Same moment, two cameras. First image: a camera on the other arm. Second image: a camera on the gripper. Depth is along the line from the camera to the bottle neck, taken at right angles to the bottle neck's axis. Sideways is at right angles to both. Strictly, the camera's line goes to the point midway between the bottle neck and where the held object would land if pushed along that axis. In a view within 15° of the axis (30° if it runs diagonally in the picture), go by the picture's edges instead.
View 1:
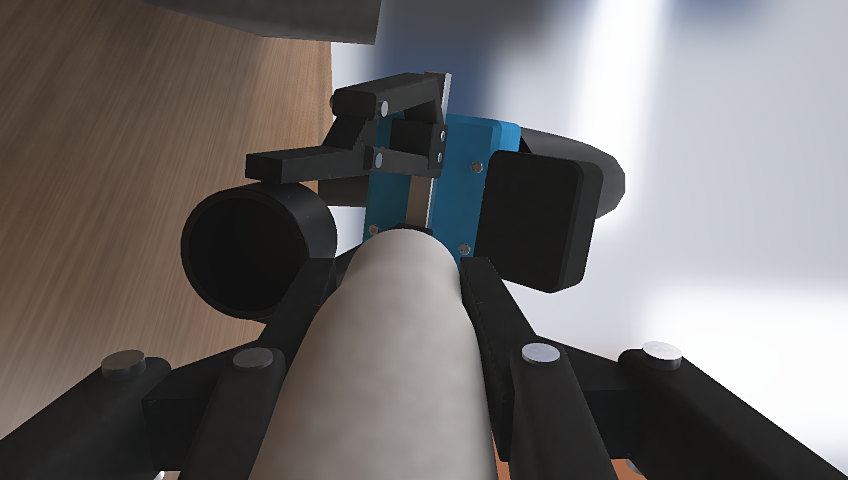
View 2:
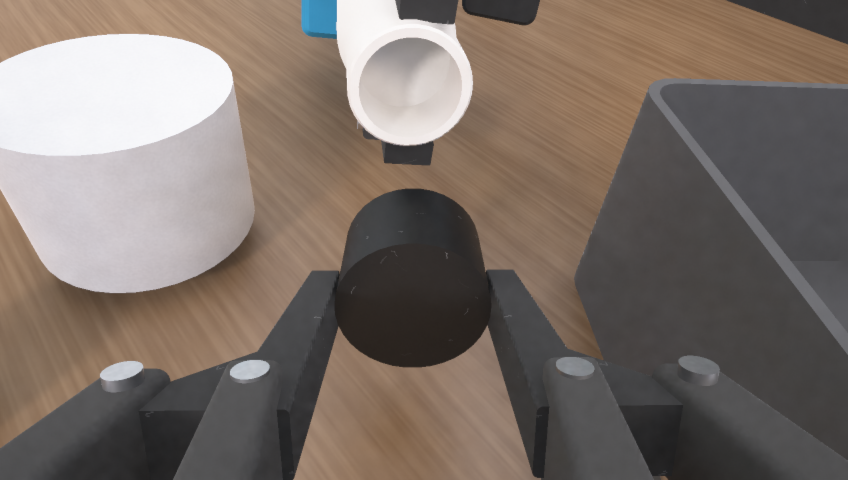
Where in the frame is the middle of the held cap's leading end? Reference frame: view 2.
(412, 247)
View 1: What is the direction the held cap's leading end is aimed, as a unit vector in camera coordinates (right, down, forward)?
[-0.12, 0.20, -0.97]
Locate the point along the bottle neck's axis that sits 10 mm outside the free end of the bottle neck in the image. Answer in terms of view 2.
(417, 113)
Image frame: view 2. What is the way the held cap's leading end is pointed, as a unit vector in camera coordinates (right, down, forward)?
[-0.02, -0.52, 0.86]
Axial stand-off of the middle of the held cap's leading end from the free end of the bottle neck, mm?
3 mm
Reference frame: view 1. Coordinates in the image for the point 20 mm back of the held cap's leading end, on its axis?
(279, 237)
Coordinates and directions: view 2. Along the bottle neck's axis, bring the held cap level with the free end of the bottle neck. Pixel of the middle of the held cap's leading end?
(411, 238)
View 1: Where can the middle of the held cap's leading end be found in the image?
(243, 255)
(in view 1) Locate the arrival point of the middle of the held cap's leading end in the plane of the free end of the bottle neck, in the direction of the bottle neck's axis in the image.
(238, 261)
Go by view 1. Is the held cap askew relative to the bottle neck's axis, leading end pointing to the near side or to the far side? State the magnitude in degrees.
near side, 3°
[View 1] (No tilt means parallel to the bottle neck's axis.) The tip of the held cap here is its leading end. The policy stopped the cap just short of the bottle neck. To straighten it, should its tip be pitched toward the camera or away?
Its tip should be pitched away from the camera.
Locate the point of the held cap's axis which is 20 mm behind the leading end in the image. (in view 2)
(413, 304)
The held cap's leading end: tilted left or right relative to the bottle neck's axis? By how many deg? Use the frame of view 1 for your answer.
left, 8°
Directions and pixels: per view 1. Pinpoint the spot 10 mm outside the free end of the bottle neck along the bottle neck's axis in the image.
(405, 264)
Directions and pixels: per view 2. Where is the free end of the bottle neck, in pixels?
(410, 90)
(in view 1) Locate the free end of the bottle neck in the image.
(403, 281)
